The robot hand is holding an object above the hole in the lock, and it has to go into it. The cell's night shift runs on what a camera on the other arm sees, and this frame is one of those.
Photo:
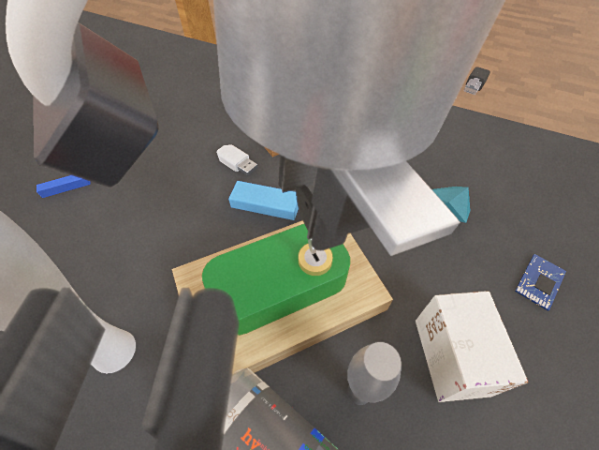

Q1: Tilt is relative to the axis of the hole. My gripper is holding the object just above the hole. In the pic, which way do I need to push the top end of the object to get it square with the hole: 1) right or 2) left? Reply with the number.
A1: 1

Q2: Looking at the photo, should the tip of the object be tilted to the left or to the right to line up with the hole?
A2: To the left.

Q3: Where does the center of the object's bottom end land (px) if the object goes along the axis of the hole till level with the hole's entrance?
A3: (312, 255)

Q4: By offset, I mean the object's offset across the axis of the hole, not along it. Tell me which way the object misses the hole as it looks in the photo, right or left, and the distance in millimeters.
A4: Left, 2 millimeters

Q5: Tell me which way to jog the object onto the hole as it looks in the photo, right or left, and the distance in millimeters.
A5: Right, 2 millimeters

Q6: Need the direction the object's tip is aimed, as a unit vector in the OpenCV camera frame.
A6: [0.05, 0.57, 0.82]

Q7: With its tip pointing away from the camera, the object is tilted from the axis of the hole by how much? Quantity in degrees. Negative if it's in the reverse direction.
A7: 1

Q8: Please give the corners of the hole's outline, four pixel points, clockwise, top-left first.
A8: (310, 252), (314, 251), (320, 260), (316, 262)

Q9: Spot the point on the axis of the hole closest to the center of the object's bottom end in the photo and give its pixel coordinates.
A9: (315, 253)

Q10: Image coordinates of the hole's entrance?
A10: (315, 256)

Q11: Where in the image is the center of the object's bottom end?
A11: (312, 252)

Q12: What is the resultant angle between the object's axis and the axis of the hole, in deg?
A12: 3°
